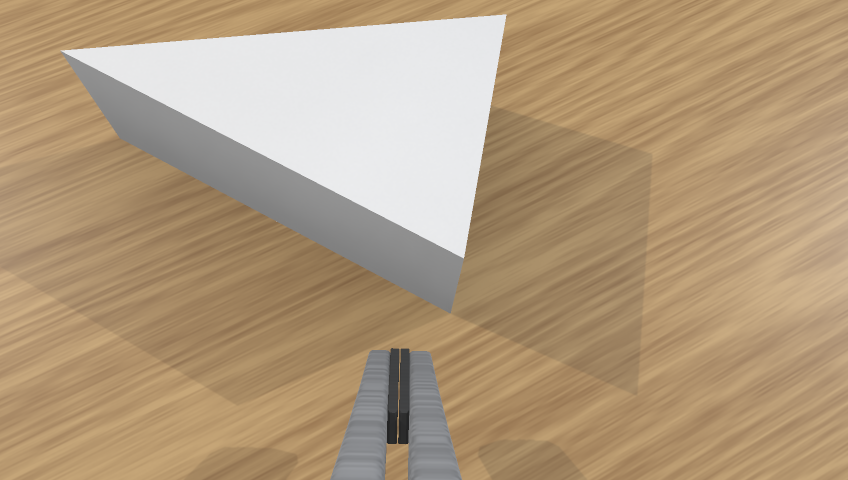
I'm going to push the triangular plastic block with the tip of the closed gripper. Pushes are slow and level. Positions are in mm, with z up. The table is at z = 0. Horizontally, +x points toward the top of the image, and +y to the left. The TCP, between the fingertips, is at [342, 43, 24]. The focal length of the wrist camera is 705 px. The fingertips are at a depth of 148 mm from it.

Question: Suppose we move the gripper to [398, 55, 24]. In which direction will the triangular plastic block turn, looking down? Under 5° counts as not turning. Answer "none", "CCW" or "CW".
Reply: CCW

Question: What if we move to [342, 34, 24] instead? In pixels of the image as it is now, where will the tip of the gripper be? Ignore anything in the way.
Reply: [442, 363]
